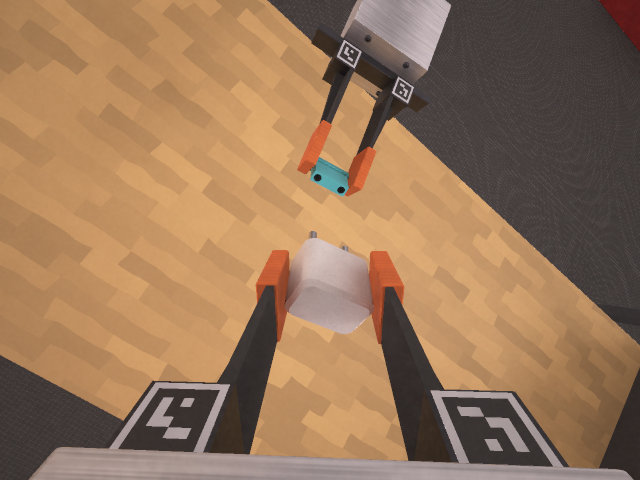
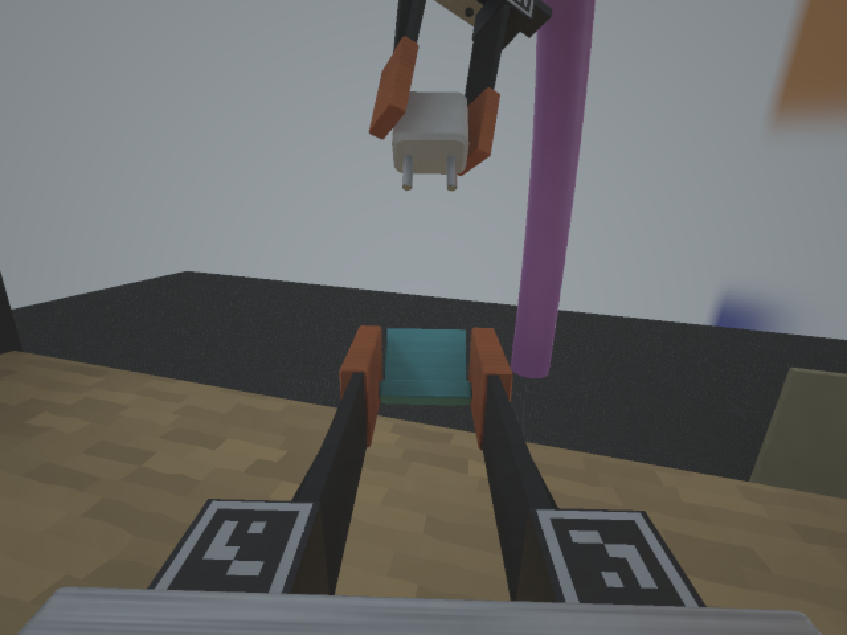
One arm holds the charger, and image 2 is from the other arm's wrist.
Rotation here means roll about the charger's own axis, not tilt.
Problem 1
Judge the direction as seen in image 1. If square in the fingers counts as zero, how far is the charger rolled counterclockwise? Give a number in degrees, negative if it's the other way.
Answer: -30
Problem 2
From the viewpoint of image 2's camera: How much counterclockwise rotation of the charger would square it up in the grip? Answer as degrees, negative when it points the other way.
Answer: -30
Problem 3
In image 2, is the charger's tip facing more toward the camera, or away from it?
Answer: Toward
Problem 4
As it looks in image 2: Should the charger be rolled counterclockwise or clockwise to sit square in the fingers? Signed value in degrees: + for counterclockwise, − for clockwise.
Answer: -30
